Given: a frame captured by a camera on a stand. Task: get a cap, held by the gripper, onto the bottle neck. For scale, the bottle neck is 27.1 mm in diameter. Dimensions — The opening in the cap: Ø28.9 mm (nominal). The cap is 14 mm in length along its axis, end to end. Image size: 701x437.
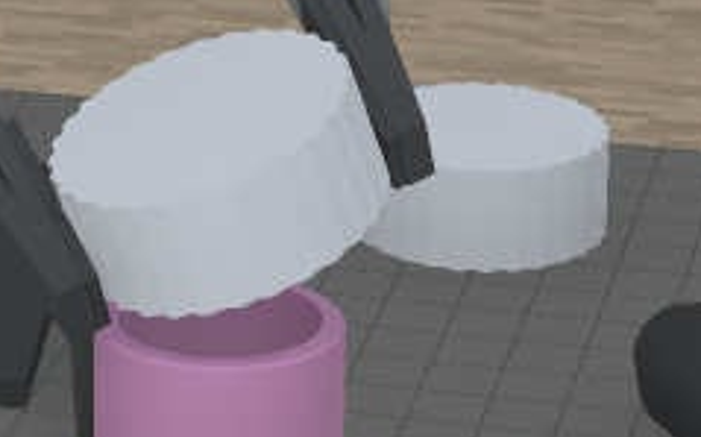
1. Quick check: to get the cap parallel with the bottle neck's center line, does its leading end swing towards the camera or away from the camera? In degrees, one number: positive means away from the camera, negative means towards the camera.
-10

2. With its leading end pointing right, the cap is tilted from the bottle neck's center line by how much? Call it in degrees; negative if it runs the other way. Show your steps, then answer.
Leading end at (239, 223)
10 mm back along its center line: (210, 146)
If it were straight, that would be at (241, 136)
The difference has a component of 30.9 px left
At about 9.36 px/mm, that's 30.9 / 9.36 = 3.3 mm
Its upper end leans asin(3.3 / 10) = 19° that way, so its leading end points right
So: +19

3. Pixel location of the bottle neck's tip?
(219, 317)

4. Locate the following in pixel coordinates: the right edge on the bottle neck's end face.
(340, 319)

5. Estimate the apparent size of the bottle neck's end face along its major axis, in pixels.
241 px

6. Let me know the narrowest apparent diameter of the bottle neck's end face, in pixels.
93 px

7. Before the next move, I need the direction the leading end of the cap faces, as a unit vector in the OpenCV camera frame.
[0.32, 0.87, 0.39]

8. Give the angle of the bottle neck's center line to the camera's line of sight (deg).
68°

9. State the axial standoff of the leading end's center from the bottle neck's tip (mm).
10.2 mm

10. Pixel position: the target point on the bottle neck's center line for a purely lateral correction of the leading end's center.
(221, 229)

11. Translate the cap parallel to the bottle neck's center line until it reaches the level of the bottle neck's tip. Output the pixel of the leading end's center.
(238, 312)
